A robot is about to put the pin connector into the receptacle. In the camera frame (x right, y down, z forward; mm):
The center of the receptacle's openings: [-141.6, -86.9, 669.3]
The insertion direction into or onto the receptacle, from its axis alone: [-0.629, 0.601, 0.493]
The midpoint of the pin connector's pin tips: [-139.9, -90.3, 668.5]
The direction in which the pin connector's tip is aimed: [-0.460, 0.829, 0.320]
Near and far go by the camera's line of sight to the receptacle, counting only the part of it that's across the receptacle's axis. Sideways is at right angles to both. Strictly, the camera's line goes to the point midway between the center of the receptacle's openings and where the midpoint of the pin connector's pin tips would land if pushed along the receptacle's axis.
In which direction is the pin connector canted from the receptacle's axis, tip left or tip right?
right

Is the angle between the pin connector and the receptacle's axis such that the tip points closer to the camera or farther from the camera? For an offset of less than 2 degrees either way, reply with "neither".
closer

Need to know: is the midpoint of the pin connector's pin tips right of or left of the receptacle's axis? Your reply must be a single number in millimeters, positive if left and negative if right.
1.0

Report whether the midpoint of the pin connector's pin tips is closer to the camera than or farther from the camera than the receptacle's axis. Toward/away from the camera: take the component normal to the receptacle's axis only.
farther
